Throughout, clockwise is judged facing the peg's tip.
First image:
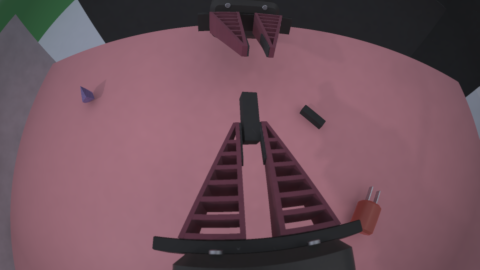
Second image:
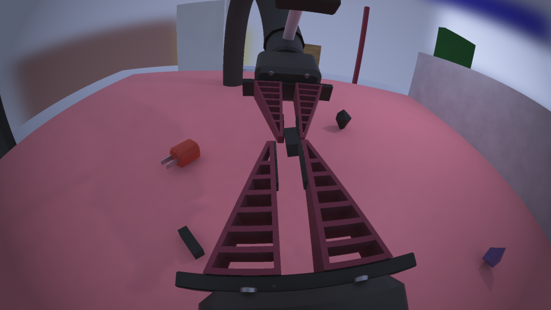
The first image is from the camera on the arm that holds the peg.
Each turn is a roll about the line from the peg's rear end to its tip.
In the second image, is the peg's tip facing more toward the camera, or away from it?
toward

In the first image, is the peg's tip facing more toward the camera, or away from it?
away

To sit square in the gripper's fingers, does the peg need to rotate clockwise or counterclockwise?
clockwise
